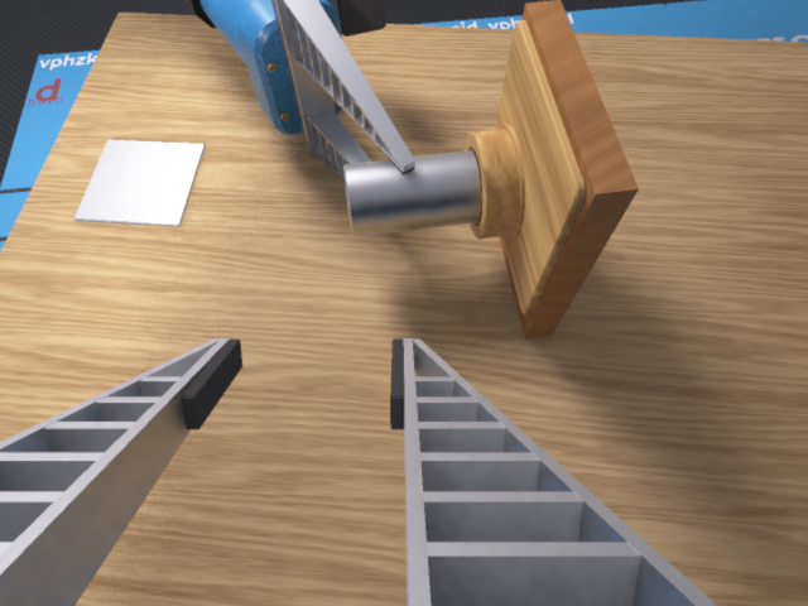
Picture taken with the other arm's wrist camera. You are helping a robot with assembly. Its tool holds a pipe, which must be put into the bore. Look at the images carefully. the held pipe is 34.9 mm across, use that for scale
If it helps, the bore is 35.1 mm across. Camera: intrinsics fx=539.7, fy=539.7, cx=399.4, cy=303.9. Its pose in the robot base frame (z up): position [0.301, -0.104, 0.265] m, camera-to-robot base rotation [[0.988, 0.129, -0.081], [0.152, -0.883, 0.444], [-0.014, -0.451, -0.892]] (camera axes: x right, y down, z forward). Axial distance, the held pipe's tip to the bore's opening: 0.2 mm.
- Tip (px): (473, 187)
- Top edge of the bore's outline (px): (470, 150)

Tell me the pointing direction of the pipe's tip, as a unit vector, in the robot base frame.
[0.96, 0.28, 0.00]
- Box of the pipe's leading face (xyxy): [465, 150, 481, 222]

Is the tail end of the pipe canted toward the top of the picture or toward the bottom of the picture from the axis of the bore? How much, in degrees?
0 deg
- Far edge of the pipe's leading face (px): (466, 187)
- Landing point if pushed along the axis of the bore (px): (473, 187)
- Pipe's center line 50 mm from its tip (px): (372, 198)
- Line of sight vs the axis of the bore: 78 deg

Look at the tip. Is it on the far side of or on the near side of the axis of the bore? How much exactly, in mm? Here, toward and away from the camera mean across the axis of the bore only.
Unclear from this view: probably between 9.0 mm to the near side and 4.0 mm to the far side. I'd look again from closer, or from another side.

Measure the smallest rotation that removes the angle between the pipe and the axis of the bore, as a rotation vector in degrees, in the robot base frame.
[0, 0, 0]

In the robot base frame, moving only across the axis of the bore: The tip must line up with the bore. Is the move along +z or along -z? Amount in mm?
0.0 mm
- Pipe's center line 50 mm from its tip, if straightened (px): (372, 198)
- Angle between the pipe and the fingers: 64 deg
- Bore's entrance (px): (473, 186)
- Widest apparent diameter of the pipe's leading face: 72 px
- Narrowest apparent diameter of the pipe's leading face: 14 px
